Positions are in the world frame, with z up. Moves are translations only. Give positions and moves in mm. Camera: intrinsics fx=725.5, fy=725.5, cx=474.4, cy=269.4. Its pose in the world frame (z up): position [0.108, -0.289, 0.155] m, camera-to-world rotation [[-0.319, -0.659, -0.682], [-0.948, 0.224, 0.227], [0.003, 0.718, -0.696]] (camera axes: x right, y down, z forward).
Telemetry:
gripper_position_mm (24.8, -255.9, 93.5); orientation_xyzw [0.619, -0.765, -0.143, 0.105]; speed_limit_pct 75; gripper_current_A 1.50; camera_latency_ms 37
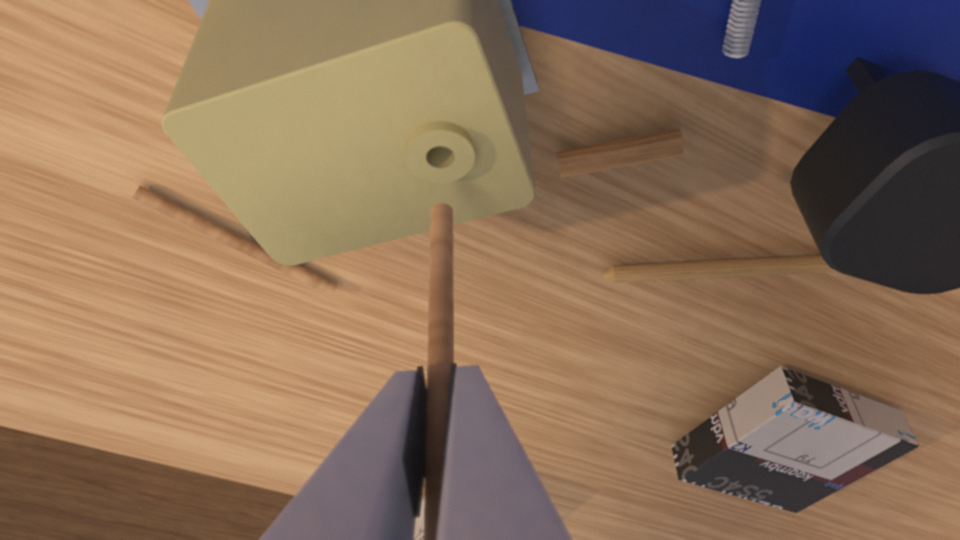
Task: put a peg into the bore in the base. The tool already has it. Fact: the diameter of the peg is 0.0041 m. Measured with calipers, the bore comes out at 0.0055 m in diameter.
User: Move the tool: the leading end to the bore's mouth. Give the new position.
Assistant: (28.1, -256.5, 82.0)
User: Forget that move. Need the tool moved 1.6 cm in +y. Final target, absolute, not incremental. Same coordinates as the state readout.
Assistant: (24.8, -239.9, 93.5)
